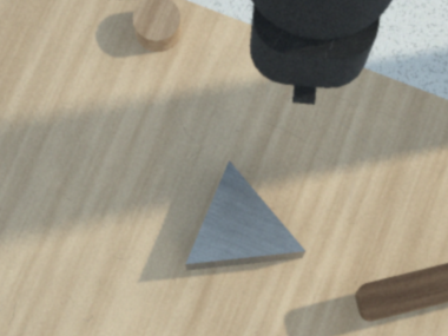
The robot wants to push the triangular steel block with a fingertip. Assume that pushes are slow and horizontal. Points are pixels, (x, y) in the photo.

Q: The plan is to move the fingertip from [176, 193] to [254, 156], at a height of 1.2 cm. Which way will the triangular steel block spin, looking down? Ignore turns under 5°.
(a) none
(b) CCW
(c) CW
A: c
